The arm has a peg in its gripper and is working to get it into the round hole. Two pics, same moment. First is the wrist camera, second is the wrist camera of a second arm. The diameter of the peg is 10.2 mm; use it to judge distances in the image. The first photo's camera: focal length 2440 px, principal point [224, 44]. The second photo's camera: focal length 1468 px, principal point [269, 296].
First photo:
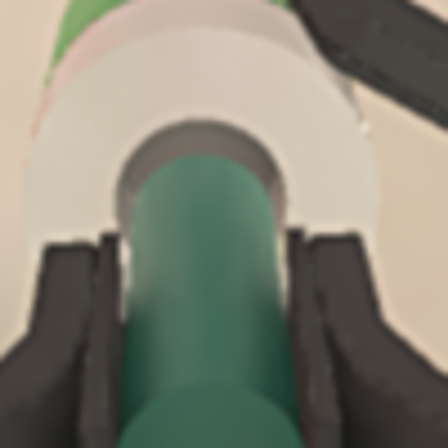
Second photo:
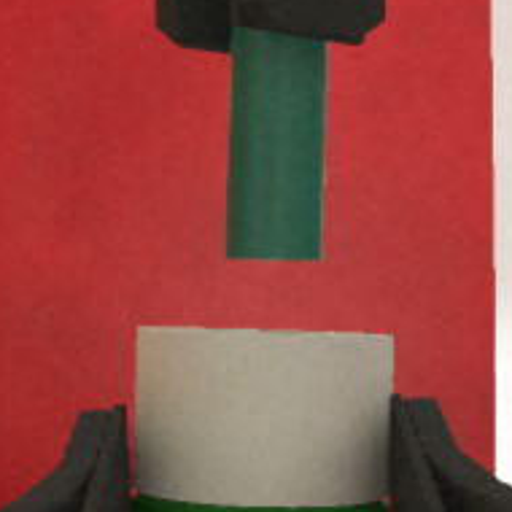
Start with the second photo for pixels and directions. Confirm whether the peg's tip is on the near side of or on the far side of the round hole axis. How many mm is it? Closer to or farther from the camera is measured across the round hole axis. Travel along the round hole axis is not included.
far side, 0.3 mm
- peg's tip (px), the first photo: [202, 223]
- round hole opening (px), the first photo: [201, 203]
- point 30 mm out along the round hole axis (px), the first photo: [205, 334]
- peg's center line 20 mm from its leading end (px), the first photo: [205, 312]
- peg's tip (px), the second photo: [273, 259]
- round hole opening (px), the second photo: [265, 331]
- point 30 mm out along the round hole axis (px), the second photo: [274, 44]
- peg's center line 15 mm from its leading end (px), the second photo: [277, 116]
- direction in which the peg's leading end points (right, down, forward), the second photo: [-0.03, 1.00, -0.01]
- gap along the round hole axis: 7.5 mm
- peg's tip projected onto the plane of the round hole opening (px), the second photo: [270, 331]
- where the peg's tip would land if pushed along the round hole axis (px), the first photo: [201, 194]
